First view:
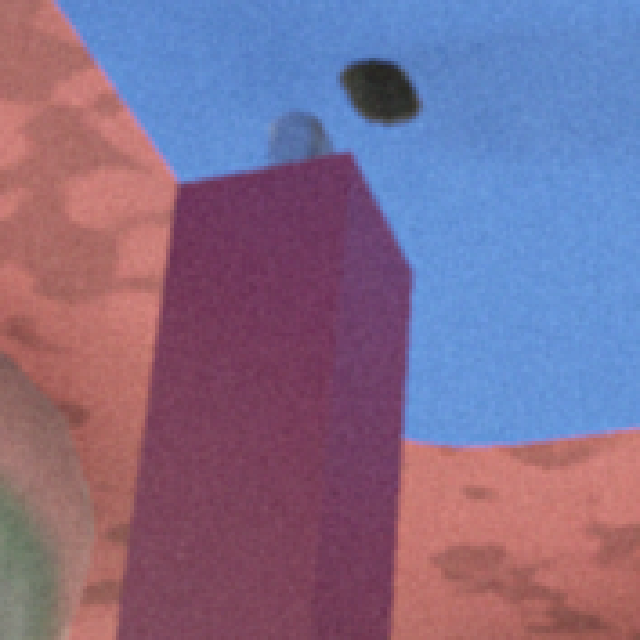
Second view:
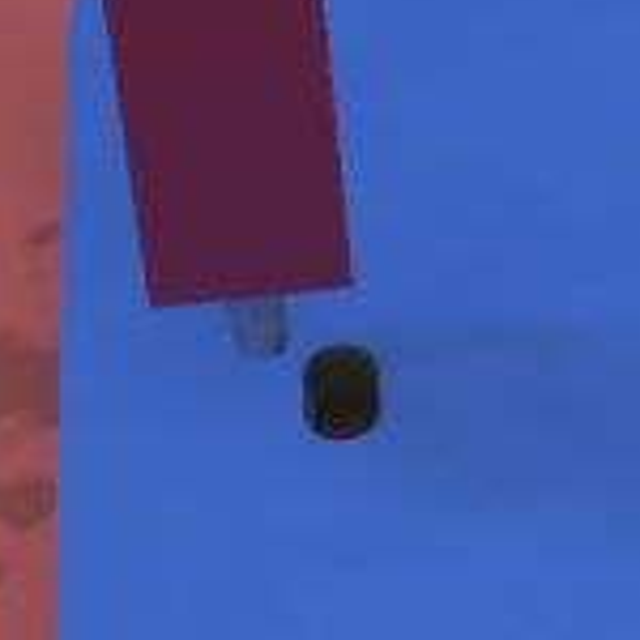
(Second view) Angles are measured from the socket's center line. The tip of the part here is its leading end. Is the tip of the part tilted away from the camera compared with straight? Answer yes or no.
no
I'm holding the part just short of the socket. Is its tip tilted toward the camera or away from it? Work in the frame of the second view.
Toward the camera.
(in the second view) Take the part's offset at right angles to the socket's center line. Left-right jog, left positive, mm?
-4 mm
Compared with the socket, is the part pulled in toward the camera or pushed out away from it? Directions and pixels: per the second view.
Pushed out
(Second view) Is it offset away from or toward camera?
Away
